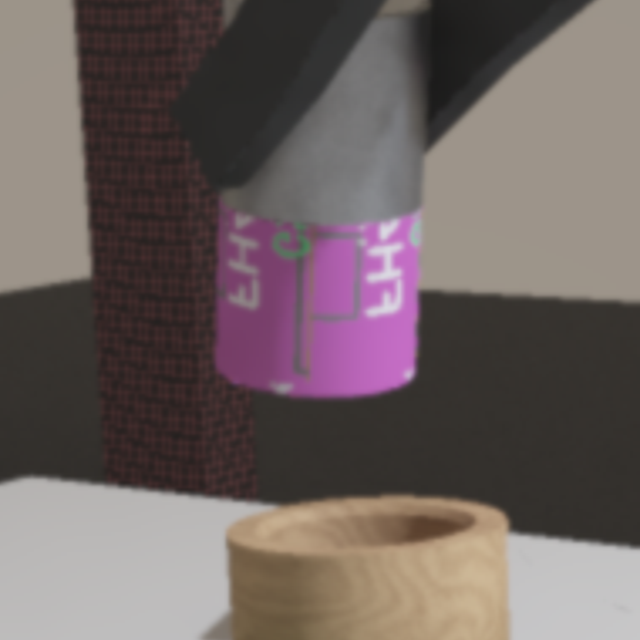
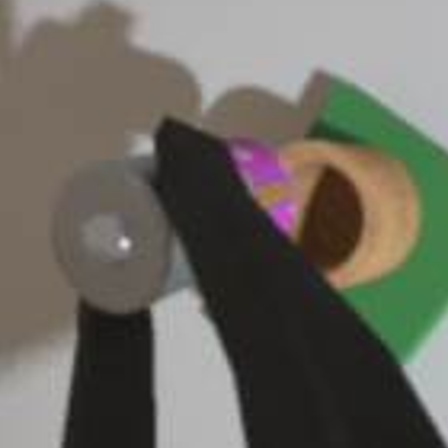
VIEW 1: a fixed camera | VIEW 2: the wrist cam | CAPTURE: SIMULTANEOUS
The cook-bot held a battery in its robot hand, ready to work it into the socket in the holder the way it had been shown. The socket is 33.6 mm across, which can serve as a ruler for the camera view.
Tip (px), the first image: [315, 368]
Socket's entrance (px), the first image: [365, 524]
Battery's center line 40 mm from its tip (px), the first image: [323, 129]
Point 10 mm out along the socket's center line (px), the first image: [362, 465]
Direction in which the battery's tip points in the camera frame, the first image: [-0.04, 0.92, 0.38]
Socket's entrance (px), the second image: [309, 217]
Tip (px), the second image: [241, 196]
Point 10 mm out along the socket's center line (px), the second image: [293, 218]
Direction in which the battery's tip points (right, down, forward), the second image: [0.57, -0.11, 0.81]
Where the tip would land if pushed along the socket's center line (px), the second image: [286, 194]
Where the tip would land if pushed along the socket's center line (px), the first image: [322, 517]
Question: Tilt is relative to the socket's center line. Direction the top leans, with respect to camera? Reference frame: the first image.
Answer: Toward the camera.
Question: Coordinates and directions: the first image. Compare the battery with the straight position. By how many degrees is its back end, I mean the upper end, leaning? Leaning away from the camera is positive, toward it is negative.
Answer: -8°
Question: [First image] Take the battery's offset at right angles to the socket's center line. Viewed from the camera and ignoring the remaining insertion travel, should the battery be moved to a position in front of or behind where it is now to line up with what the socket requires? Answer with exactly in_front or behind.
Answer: in_front
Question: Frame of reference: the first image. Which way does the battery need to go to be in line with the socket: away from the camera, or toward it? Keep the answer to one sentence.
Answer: It needs to go toward the camera.
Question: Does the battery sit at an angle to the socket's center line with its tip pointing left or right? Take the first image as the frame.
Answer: Left
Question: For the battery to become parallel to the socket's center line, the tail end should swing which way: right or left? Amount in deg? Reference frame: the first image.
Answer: Left, 5°
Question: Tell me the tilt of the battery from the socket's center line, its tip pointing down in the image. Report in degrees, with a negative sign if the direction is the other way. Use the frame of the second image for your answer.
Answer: -8
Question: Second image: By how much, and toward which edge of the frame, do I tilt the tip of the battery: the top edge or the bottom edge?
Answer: 8° toward the bottom edge
